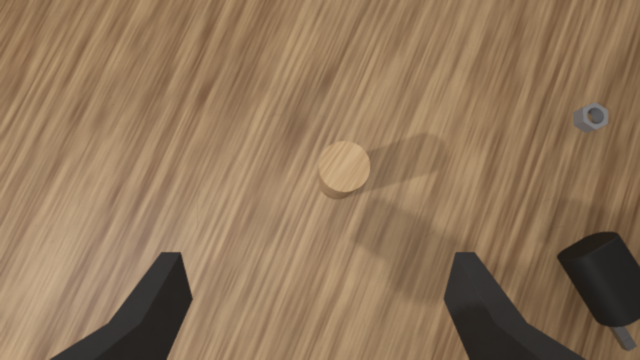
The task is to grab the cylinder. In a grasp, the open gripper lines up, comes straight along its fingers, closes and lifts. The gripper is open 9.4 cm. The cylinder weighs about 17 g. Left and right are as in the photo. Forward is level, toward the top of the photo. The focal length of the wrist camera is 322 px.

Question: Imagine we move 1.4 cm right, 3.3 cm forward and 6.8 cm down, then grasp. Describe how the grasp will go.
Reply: It's held firmly, and lifts cleanly.

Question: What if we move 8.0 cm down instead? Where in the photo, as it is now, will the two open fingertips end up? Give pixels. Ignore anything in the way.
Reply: [240, 253] and [396, 253]

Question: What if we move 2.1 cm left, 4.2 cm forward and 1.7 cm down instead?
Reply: [158, 168] and [379, 169]

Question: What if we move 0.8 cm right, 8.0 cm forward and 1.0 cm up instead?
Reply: [210, 52] and [472, 53]

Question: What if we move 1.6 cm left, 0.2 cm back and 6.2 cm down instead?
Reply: [203, 260] and [375, 260]

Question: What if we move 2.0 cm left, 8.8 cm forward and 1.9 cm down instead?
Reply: [169, 67] and [378, 67]

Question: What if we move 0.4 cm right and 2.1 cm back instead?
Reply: [194, 337] and [461, 337]

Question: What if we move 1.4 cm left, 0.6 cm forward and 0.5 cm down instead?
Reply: [155, 256] and [404, 256]
